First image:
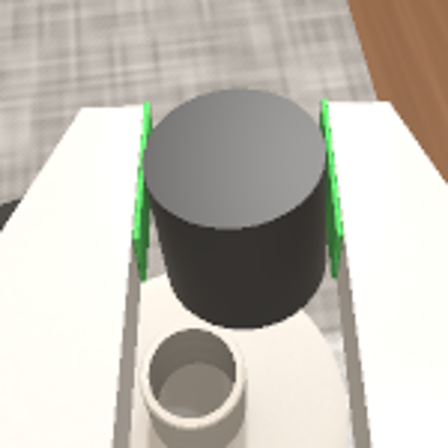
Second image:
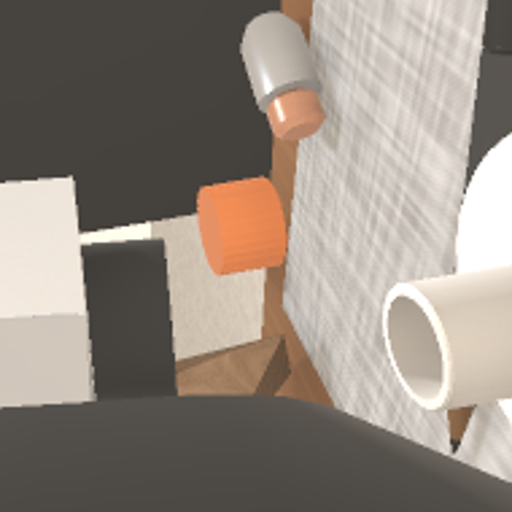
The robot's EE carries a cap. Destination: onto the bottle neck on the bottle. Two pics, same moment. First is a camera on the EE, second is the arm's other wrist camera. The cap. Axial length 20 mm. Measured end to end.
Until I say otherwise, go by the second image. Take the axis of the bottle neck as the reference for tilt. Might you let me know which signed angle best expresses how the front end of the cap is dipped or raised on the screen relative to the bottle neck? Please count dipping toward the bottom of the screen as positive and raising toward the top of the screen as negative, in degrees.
+7°
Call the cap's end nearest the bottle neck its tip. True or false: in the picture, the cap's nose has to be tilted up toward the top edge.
True
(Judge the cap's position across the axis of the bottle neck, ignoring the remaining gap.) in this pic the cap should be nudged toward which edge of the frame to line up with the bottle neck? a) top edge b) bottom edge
b
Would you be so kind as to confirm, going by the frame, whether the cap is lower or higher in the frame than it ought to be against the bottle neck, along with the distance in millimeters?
Higher, 9 mm
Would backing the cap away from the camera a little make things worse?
No
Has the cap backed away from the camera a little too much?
No
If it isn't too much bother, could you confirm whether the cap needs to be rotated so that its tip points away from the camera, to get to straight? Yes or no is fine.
Yes
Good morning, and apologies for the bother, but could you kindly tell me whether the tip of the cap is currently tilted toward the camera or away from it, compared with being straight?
Toward
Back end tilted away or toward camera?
away
